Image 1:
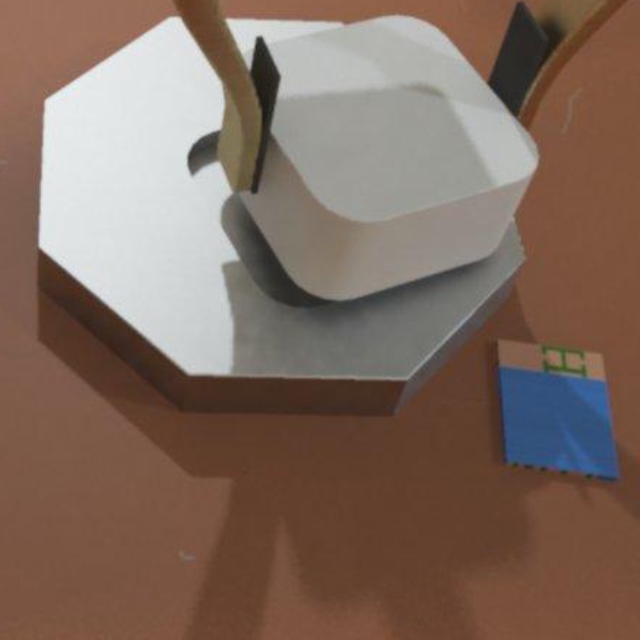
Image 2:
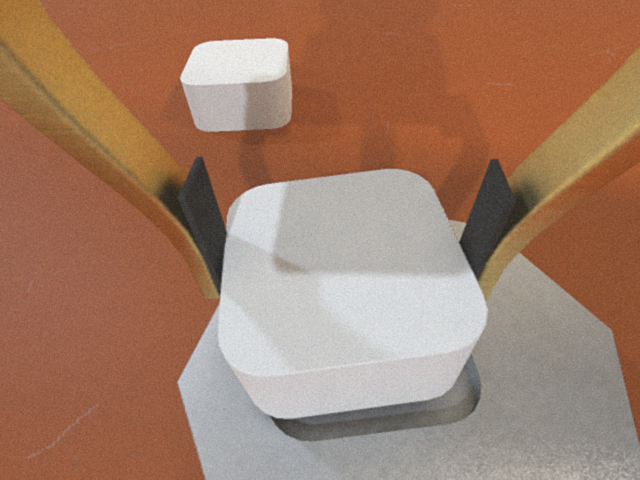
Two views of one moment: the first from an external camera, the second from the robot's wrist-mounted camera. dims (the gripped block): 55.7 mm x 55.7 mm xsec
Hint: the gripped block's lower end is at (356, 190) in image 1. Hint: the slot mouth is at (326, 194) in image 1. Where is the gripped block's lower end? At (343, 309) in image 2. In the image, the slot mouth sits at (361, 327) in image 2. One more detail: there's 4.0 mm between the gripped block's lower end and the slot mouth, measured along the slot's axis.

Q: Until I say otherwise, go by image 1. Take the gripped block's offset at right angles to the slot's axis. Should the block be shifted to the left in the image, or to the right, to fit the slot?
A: It should be shifted to the left.
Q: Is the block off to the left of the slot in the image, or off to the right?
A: It's off to the right.
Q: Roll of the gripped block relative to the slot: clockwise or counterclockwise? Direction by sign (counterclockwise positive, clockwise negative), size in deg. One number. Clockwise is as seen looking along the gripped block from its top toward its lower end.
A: -0.1
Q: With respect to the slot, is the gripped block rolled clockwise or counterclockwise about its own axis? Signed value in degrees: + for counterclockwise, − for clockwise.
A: -0.1
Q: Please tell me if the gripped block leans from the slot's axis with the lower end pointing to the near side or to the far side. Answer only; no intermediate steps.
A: Near side
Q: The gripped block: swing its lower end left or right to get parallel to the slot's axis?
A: Right
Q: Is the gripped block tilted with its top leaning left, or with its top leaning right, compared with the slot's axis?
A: Right
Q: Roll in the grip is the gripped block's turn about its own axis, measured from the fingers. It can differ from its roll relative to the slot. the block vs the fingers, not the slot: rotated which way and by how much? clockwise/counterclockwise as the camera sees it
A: counterclockwise, 9.2°
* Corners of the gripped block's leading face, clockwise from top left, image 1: (201, 135), (394, 87), (519, 248), (310, 312)
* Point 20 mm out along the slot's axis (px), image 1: (341, 138)
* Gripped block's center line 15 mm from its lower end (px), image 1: (371, 147)
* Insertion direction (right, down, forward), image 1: [-0.05, 0.68, 0.73]
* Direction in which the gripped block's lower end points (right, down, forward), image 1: [-0.09, 0.69, 0.72]
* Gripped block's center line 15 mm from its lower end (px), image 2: (341, 280)
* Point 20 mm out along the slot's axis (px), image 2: (366, 289)
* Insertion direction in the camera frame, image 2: [0.03, 0.66, 0.75]
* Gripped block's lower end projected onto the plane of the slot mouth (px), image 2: (342, 316)
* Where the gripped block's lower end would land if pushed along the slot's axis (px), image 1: (353, 201)
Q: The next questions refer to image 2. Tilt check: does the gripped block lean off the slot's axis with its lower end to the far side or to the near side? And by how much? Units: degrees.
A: 0.5° to the far side
